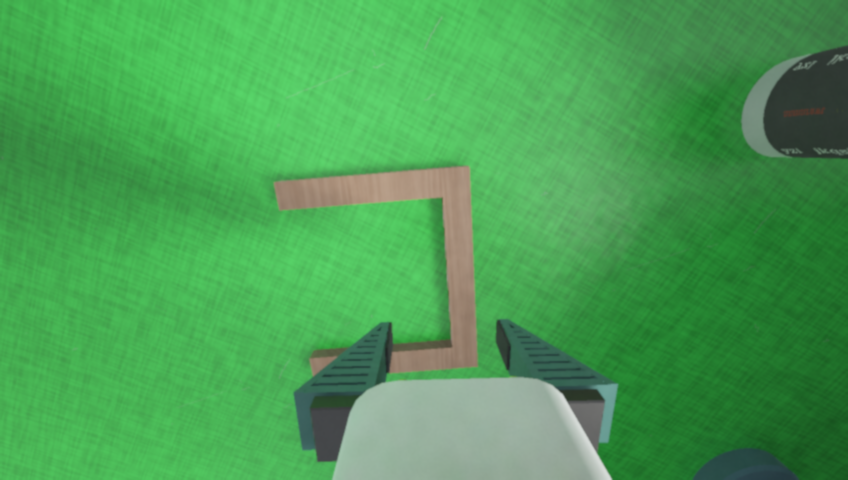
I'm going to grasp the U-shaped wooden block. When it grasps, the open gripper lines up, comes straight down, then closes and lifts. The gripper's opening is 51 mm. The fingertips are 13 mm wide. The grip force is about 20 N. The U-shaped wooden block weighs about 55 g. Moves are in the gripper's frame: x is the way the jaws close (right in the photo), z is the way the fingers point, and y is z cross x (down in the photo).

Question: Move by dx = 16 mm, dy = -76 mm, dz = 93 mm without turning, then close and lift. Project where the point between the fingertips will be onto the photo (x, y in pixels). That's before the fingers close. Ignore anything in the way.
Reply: (456, 164)

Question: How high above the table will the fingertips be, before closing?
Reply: 5 mm

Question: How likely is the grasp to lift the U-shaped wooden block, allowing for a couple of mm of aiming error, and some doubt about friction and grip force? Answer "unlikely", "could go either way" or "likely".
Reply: unlikely

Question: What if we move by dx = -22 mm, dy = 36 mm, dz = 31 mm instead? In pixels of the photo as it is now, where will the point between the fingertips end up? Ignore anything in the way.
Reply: (405, 358)

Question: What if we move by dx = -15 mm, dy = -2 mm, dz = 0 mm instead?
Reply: (413, 328)

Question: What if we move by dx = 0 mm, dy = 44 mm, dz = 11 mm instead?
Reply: (443, 390)

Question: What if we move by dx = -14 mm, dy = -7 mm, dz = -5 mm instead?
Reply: (414, 325)

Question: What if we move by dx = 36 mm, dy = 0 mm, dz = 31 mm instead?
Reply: (501, 301)

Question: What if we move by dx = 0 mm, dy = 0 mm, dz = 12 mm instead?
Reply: (442, 319)

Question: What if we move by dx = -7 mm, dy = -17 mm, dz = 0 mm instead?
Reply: (430, 301)

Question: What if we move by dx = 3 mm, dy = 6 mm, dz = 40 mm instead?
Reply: (444, 305)
